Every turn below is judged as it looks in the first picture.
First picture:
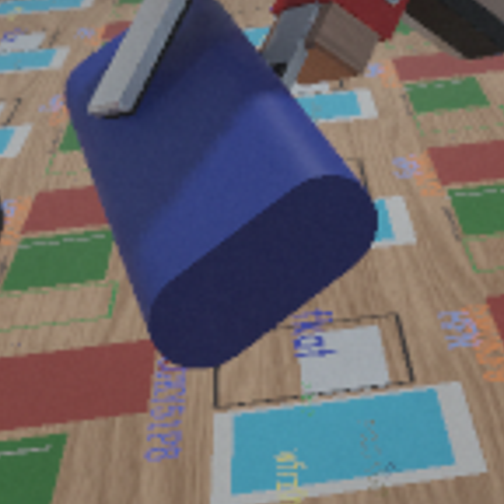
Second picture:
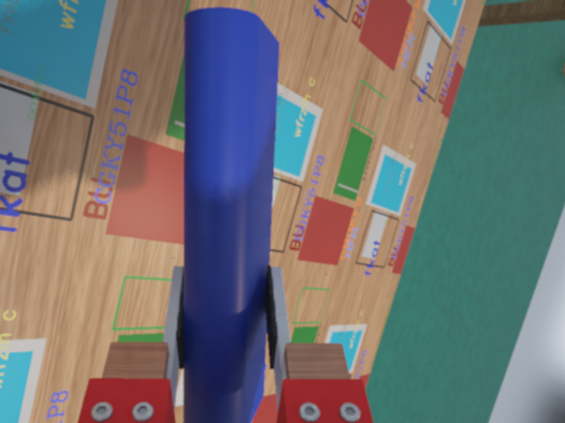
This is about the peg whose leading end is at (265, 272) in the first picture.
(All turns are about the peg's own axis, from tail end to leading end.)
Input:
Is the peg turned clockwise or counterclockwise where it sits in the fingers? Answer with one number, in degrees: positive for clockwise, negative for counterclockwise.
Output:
17

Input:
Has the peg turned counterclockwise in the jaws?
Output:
No
